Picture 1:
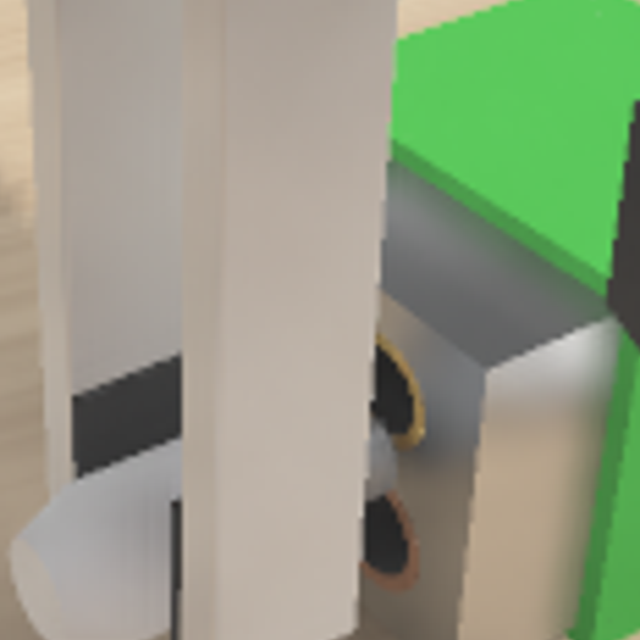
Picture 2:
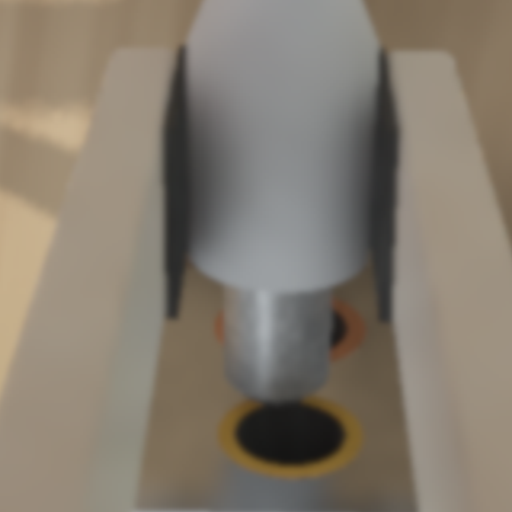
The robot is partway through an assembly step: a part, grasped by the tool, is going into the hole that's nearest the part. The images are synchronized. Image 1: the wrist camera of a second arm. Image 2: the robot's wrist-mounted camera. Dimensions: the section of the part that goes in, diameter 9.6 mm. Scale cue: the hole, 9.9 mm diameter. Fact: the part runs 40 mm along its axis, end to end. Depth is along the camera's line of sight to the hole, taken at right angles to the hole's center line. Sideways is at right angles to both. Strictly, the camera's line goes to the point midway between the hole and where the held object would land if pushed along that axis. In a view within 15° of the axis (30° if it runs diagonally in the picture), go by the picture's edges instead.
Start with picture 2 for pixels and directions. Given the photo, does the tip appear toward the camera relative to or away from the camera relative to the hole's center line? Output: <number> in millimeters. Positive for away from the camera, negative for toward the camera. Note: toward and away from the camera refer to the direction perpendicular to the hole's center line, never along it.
5.6
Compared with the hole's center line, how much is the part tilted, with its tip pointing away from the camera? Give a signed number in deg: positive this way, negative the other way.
0.0
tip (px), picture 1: [376, 443]
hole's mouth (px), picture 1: [381, 388]
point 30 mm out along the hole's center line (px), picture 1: [133, 495]
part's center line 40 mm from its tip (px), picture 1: [37, 591]
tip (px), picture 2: [276, 384]
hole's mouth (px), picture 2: [290, 433]
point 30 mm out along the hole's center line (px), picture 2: [294, 118]
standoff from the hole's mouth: 1.3 mm
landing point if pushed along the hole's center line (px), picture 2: [275, 397]
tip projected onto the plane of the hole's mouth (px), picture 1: [387, 438]
